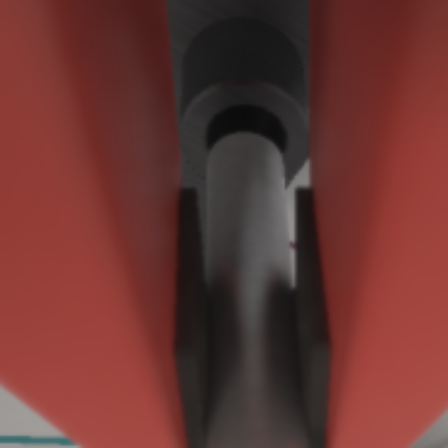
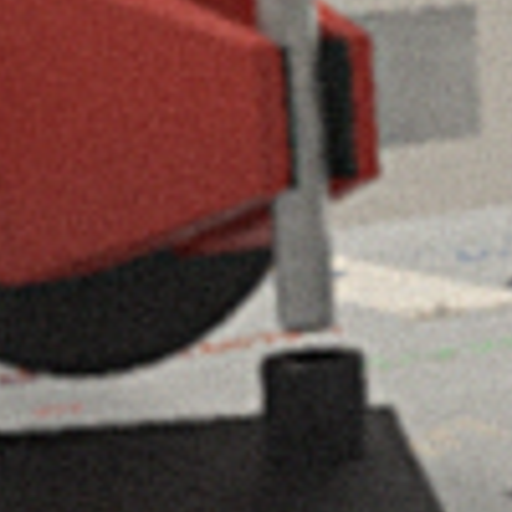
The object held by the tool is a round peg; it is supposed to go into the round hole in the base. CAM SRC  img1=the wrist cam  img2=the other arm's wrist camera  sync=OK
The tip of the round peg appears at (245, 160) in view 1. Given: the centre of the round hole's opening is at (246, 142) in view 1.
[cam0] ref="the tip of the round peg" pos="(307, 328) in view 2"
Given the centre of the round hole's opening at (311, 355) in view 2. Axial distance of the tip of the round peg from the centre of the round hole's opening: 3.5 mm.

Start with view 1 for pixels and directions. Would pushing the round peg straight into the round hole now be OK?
Yes. It's lined up and straight, so slide it straight in.
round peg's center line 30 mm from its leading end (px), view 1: (255, 388)
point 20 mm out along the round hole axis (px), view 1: (252, 274)
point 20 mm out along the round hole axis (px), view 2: (301, 198)
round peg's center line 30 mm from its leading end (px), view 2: (291, 91)
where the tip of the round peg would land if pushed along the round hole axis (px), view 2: (309, 355)
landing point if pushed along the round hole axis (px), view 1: (244, 140)

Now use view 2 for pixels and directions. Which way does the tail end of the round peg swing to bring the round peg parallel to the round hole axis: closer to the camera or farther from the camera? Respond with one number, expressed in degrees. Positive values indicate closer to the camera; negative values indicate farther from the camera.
0
